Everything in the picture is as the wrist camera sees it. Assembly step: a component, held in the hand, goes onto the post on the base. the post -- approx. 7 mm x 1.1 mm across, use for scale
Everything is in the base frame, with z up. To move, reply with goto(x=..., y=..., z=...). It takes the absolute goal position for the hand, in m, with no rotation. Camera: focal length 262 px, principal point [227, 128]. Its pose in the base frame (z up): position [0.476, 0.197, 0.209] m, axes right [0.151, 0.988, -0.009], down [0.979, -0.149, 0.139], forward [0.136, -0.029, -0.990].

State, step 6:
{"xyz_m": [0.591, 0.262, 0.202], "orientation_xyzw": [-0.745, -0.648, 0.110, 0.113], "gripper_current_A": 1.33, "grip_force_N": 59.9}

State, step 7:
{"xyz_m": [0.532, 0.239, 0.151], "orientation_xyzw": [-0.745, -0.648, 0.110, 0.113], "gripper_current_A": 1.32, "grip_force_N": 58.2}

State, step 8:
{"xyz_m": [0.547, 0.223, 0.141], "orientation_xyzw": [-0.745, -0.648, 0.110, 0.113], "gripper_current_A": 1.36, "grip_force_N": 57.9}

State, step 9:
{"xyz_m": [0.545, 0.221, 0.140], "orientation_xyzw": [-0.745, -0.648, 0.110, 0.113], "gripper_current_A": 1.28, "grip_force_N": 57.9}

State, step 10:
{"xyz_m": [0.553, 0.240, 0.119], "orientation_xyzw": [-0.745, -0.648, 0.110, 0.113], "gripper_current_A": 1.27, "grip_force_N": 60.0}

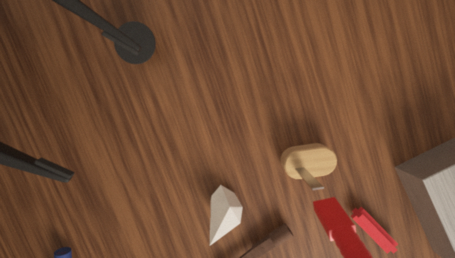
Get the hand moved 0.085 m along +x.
goto(x=0.638, y=0.240, z=0.119)
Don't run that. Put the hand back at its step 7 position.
goto(x=0.532, y=0.239, z=0.151)
